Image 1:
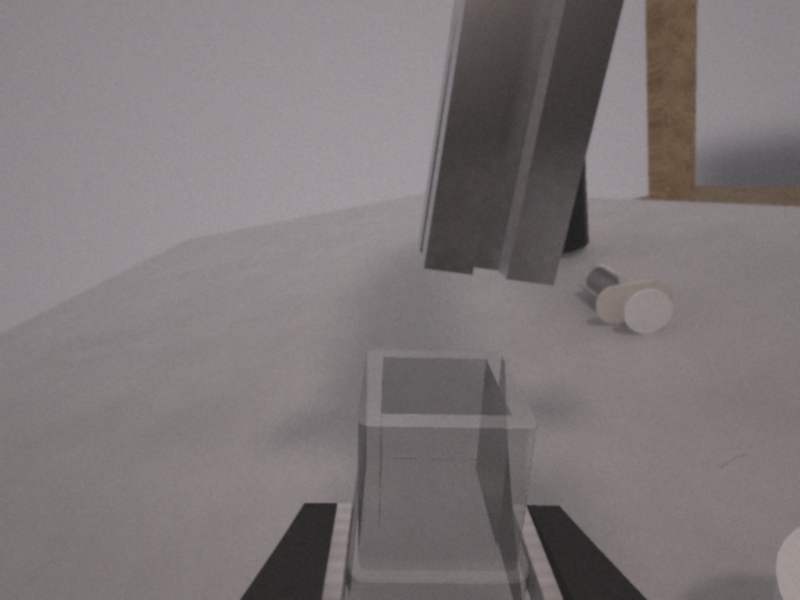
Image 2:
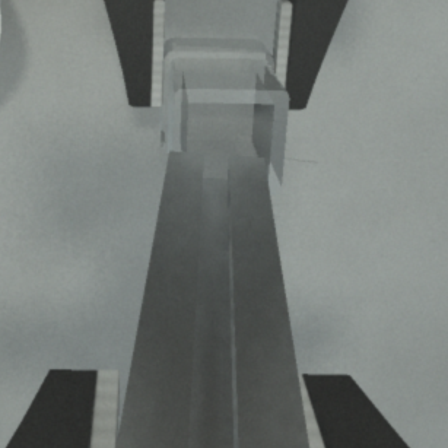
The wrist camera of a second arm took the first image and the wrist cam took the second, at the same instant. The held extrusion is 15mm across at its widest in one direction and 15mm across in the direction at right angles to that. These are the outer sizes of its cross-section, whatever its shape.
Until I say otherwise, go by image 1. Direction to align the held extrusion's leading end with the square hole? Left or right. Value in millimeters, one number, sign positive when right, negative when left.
-4
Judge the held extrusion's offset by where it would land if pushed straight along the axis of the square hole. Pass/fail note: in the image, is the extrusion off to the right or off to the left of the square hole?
Off to the right
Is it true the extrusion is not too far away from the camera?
No
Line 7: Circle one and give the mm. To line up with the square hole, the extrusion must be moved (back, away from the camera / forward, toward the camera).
Forward, toward the camera, 3 mm
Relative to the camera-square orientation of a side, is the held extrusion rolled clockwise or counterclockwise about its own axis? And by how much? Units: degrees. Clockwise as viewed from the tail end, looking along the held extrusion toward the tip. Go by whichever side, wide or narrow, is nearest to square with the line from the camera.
counterclockwise, 12°
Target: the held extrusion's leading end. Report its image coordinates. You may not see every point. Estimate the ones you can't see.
(477, 262)
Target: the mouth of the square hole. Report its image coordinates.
(440, 382)
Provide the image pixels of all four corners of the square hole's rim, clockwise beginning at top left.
(383, 357), (486, 358), (512, 415), (380, 413)
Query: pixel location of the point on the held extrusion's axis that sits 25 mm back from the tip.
(518, 47)
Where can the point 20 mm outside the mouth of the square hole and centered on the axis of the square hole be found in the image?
(448, 234)
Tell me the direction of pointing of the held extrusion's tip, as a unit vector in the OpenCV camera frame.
[-0.13, 0.95, 0.30]
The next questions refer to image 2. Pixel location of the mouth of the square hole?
(229, 143)
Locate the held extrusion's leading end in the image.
(213, 197)
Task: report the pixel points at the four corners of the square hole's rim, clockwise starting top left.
(188, 102), (274, 104), (268, 182), (185, 181)
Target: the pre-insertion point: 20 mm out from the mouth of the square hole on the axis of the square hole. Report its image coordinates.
(245, 194)
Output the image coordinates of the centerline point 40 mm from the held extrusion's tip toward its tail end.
(210, 381)
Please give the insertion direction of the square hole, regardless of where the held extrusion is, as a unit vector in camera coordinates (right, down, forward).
[-0.01, -0.28, 0.96]
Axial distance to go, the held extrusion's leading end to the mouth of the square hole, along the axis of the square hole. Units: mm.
16 mm
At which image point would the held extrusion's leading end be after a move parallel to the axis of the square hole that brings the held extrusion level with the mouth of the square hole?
(205, 155)
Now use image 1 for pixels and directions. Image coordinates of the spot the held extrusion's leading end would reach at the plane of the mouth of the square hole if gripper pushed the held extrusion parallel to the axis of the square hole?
(468, 374)
